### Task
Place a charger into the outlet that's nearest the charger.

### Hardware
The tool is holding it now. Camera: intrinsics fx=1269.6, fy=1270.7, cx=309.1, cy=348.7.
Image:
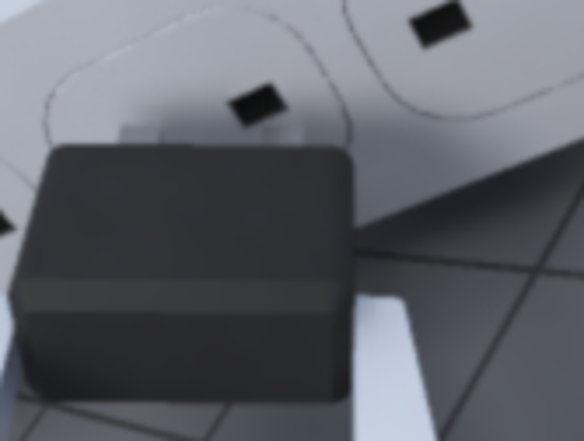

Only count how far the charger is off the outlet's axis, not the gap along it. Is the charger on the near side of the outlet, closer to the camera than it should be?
Yes
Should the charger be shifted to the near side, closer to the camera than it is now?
No
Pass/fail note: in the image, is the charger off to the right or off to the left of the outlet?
Off to the right
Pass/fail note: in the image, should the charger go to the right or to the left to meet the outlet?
To the left
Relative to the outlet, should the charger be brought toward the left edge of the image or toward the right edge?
It should be brought toward the left edge.
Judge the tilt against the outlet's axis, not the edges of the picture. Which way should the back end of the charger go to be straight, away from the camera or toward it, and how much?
Away from the camera, 2 degrees.
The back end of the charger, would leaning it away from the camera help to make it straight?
Yes
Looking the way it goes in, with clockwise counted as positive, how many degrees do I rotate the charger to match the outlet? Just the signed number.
-28
